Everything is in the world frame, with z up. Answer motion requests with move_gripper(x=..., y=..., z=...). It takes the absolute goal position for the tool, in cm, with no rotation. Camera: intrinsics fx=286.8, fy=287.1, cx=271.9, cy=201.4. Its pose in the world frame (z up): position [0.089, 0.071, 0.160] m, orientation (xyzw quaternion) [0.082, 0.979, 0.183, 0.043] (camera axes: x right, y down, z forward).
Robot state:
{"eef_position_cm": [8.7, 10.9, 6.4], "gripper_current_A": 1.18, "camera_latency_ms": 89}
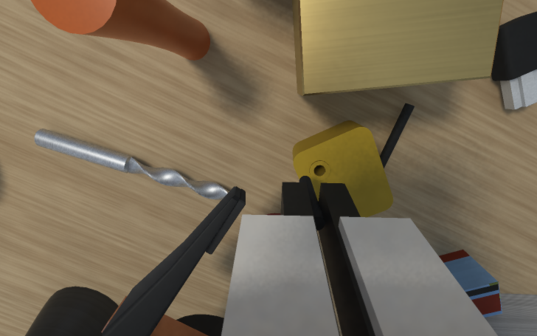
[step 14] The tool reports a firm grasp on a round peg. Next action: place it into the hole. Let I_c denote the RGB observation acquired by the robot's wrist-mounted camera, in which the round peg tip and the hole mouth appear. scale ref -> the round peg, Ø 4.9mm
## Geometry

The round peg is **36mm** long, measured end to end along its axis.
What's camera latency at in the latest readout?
89 ms
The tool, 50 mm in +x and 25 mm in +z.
move_gripper(x=13.7, y=10.9, z=8.9)
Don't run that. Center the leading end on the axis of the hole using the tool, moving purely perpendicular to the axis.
move_gripper(x=7.9, y=11.0, z=6.4)
